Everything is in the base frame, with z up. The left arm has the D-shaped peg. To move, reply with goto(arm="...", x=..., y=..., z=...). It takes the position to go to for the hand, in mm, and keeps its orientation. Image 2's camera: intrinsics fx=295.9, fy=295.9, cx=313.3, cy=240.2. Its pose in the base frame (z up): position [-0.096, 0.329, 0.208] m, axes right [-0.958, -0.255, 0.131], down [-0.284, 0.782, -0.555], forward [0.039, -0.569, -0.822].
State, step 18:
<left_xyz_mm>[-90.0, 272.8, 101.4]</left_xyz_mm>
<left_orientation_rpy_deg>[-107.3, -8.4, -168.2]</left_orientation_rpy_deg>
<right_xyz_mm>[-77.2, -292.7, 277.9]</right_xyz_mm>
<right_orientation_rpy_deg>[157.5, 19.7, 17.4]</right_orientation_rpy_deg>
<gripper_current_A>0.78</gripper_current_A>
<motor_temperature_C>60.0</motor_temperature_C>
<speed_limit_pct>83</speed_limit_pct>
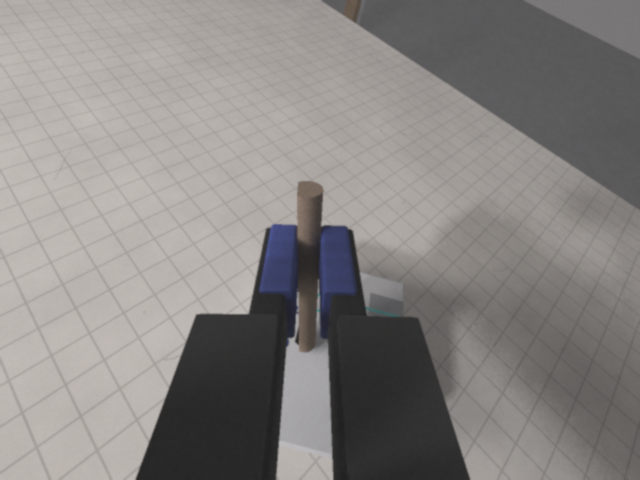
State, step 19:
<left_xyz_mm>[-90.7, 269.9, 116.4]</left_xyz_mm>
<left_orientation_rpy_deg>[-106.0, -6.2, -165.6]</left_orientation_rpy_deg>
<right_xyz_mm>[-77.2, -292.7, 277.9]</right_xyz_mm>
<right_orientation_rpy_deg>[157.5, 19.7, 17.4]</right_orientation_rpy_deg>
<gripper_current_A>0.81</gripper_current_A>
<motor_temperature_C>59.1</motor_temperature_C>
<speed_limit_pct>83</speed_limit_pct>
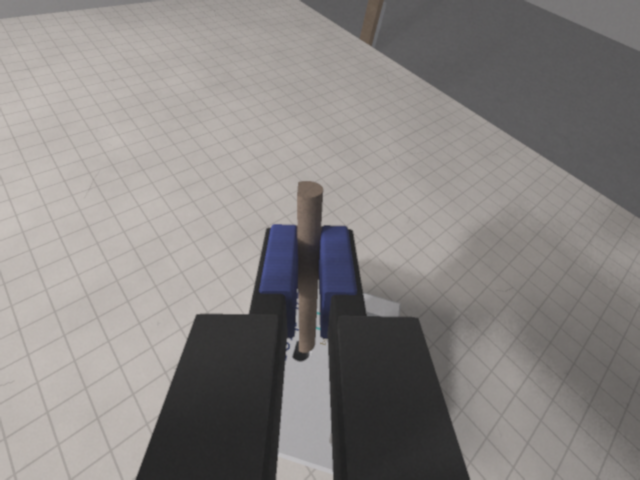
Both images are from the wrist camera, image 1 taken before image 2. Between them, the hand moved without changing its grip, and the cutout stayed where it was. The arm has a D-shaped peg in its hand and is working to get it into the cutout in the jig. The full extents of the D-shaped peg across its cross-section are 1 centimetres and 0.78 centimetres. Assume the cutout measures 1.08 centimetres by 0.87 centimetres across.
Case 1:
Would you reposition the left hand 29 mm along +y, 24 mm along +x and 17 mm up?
goto(arm="left", x=-66.7, y=298.9, z=133.4)

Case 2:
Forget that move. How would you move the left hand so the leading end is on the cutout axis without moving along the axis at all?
goto(arm="left", x=-90.0, y=269.7, z=116.4)
